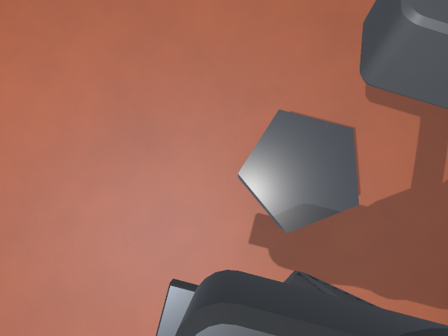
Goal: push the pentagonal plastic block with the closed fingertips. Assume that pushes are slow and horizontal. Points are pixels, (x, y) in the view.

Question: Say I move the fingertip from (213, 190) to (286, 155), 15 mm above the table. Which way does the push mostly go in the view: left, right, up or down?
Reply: right

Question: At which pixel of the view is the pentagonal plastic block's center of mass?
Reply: (297, 172)

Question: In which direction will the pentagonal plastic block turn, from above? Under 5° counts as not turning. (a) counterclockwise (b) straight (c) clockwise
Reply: c
